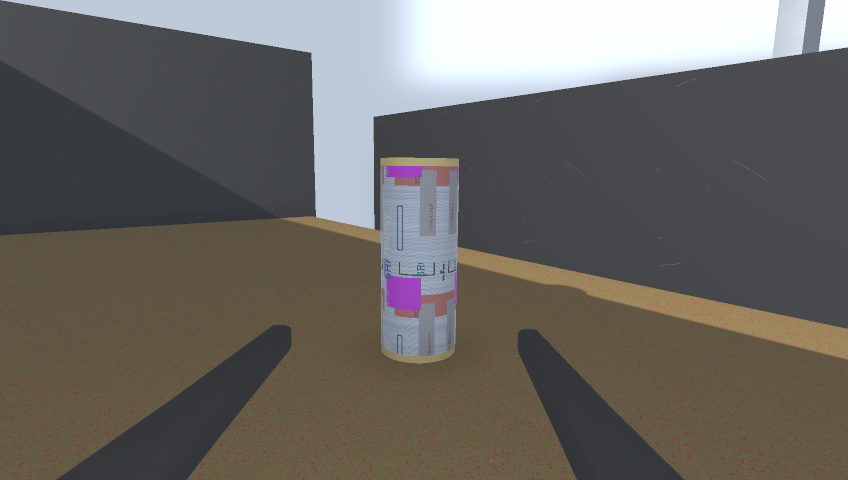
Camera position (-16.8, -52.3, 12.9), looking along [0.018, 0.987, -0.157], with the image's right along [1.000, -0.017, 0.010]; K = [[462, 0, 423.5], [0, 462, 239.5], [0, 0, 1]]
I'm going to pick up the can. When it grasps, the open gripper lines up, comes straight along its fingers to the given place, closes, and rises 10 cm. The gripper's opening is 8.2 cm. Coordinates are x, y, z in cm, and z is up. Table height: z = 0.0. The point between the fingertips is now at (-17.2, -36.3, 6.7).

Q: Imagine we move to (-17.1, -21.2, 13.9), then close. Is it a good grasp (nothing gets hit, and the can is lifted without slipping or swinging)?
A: No.

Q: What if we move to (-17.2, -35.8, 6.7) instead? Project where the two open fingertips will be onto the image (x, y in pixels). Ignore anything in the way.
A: (295, 331) and (514, 335)

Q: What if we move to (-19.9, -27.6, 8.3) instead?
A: (283, 249) and (434, 251)

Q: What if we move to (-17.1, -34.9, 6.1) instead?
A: (303, 337) and (511, 341)

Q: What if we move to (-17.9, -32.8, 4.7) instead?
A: (298, 350) and (482, 354)

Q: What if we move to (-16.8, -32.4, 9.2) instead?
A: (323, 249) and (510, 251)

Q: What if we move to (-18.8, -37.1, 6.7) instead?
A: (238, 345) and (475, 349)

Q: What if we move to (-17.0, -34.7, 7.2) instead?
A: (306, 310) and (513, 313)
